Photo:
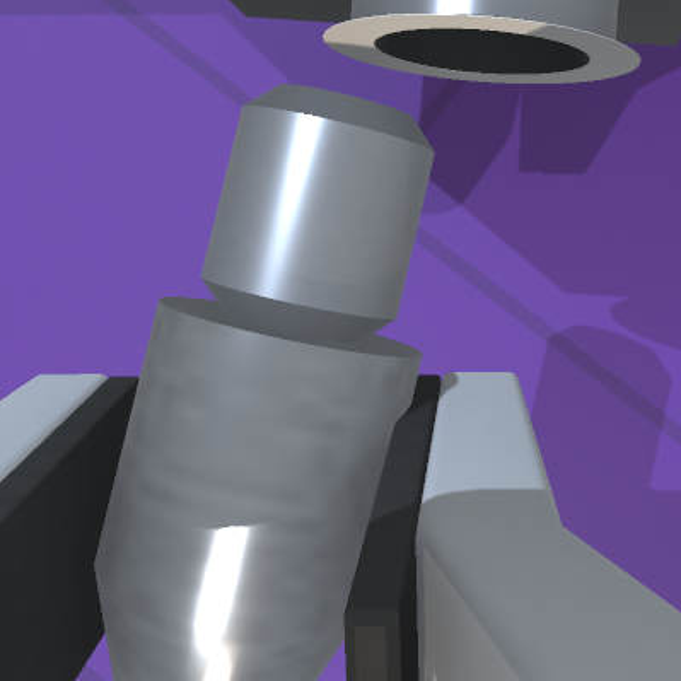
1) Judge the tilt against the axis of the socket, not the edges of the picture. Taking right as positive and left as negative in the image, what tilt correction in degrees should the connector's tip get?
-8°
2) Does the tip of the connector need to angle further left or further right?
Further left
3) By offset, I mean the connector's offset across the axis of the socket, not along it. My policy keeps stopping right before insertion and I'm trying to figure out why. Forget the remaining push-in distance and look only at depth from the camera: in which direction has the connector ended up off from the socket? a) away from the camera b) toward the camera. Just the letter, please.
a
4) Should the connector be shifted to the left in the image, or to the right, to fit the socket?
It should be shifted to the right.
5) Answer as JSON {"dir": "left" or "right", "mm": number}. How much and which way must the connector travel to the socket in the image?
{"dir": "right", "mm": 8}
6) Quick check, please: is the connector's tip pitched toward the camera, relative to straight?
Yes
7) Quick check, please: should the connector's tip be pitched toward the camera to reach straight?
No
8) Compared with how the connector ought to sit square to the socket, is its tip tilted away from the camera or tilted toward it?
Toward it
